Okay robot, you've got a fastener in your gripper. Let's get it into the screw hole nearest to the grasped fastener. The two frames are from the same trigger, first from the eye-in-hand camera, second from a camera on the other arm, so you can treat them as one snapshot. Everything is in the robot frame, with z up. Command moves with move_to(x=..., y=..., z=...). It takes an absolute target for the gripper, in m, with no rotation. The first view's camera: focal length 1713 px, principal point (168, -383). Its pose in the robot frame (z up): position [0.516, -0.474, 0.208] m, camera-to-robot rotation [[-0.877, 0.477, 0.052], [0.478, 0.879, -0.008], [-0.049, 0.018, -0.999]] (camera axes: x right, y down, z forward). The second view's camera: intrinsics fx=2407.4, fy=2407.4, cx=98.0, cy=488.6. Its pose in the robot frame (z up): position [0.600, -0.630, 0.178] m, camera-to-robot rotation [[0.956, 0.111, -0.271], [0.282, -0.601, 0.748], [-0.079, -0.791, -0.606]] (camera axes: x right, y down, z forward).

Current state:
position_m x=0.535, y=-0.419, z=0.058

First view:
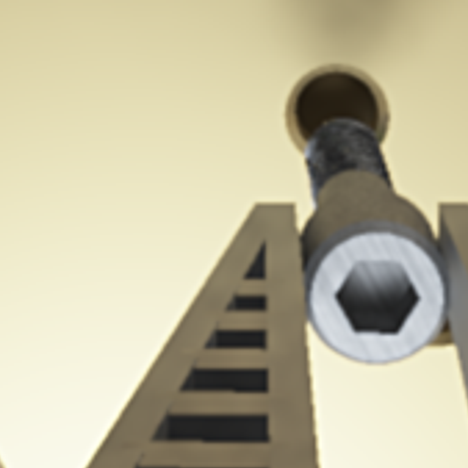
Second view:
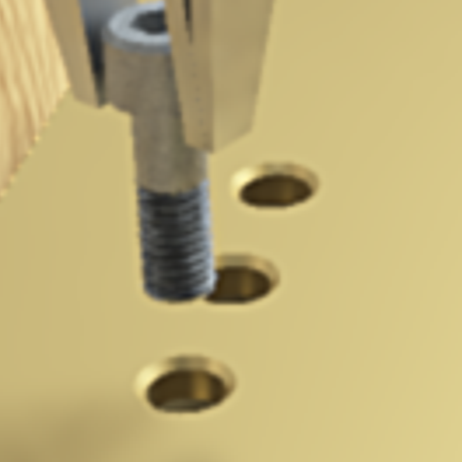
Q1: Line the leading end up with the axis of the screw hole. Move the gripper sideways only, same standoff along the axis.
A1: move_to(x=0.535, y=-0.419, z=0.058)
